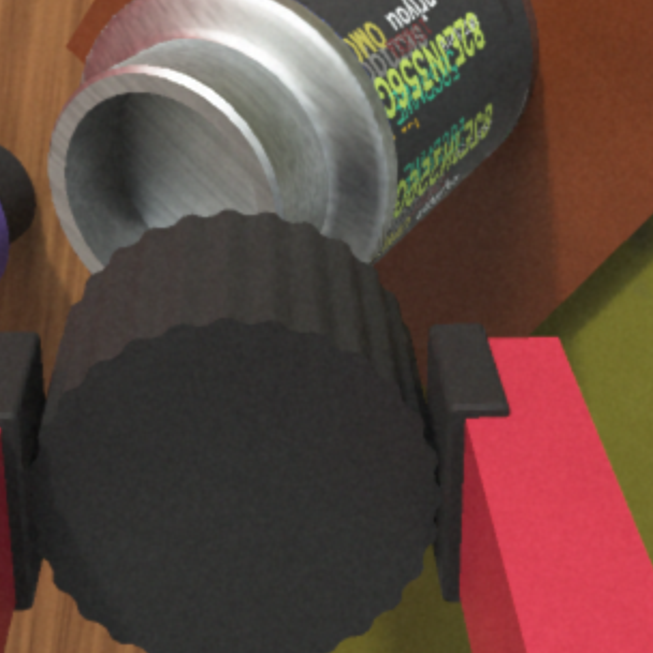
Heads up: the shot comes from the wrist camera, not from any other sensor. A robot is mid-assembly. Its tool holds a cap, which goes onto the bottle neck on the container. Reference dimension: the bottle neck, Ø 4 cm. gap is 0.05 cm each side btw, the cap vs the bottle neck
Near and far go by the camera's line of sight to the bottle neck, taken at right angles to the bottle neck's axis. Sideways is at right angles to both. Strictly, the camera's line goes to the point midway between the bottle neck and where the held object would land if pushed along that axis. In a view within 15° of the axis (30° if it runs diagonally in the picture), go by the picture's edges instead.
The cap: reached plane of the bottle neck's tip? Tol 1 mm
no
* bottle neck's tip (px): (158, 201)
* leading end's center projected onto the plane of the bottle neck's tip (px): (303, 311)
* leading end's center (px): (236, 373)
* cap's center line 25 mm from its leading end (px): (234, 483)
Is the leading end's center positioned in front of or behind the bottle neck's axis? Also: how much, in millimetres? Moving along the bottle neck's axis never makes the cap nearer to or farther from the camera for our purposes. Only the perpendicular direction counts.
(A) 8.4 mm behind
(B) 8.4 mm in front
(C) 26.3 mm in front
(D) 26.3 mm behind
B
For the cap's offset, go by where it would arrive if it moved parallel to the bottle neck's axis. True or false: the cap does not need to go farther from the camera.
False
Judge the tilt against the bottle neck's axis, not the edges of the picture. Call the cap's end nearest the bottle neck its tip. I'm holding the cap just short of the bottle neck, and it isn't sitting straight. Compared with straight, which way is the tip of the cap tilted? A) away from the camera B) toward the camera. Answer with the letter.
A
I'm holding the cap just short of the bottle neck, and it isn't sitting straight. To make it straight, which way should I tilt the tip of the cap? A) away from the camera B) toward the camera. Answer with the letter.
B
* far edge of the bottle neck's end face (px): (84, 264)
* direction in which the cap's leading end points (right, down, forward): [-0.01, -0.35, 0.94]
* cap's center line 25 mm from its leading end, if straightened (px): (128, 473)
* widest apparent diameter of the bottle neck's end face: 268 px
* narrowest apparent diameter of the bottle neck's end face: 204 px
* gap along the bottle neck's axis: 18.8 mm
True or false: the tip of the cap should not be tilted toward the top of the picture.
True
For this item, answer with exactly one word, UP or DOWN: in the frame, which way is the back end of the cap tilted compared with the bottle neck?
DOWN
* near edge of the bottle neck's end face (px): (240, 130)
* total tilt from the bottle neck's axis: 29.4°
